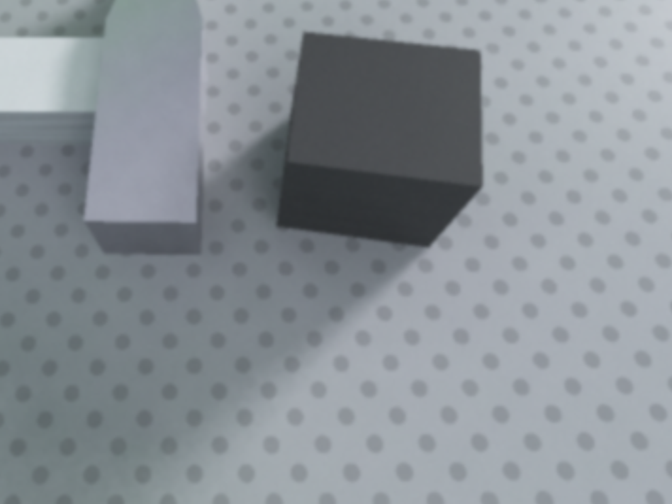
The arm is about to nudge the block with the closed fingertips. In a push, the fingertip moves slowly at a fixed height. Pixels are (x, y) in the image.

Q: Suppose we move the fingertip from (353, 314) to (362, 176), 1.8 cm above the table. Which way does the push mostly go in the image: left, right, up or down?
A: up

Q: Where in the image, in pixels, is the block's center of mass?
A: (369, 145)

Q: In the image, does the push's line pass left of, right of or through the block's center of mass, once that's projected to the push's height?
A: Through it

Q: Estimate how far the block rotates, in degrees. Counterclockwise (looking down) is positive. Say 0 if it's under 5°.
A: 0
